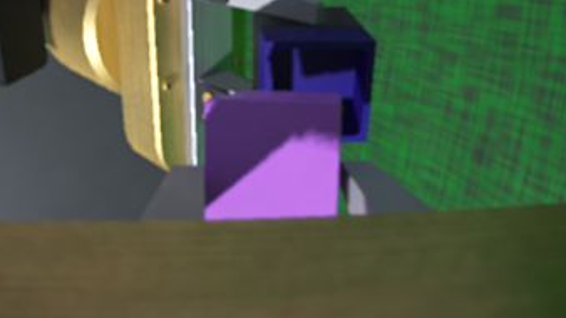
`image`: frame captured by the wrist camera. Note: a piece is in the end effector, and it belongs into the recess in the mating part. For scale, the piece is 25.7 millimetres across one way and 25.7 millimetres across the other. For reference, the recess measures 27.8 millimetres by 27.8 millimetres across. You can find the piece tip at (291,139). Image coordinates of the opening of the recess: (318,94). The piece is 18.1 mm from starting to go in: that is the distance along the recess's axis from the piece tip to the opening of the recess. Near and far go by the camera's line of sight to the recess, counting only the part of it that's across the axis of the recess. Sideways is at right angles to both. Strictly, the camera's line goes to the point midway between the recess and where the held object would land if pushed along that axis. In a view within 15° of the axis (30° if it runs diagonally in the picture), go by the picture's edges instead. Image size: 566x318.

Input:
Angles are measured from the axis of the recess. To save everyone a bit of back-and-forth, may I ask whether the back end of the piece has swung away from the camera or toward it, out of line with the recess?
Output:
Toward
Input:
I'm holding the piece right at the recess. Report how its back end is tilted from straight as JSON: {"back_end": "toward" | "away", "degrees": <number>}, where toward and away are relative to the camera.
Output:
{"back_end": "toward", "degrees": 23.5}
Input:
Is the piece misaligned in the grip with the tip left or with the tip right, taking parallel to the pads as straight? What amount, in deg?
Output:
12.7 degrees right
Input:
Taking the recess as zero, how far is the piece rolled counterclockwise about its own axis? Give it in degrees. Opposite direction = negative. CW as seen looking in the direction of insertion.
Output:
0.0
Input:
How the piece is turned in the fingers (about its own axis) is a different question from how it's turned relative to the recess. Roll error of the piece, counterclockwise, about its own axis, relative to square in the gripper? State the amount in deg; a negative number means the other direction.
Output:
-2.3
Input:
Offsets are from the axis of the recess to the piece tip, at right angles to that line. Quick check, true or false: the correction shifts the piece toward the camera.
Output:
True
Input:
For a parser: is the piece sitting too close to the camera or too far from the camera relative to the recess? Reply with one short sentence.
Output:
It is too far from the camera.
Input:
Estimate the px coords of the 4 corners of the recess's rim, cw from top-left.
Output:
(272,49), (368,48), (360,135), (270,137)
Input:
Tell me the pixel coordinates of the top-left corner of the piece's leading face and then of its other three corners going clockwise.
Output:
(244,90), (341,93), (337,189), (242,184)
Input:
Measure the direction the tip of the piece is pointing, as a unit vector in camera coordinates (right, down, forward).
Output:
[0.21, -0.13, 0.97]
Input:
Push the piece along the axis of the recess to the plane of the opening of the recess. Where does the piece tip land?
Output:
(282,112)
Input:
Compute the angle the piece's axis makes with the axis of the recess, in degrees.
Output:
23.9
